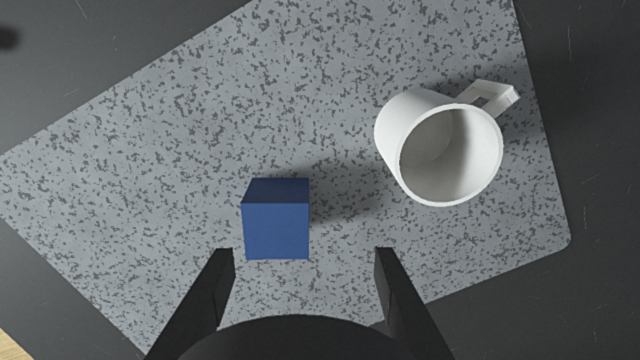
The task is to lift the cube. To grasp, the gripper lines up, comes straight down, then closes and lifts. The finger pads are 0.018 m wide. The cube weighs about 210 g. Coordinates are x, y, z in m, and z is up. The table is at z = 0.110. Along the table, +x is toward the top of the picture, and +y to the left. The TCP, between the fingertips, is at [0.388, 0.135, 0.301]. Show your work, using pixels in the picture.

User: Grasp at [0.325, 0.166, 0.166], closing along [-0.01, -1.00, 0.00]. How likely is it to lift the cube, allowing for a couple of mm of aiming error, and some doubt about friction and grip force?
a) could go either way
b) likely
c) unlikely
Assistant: Open fingertips: [240, 228] and [312, 228]
Their height above the table: 0.056 m
Way in: clear.
The fingers overlap it by 0.005 m from their tips.
Width at the pads: 0.060 m
Once gripped, the pads press on it head-on.
Weight: about 210 g
Center of mass: [279, 216], 0.002 m horizontally from the middle of where it's gripped
The pads can hold that.
Answer: b
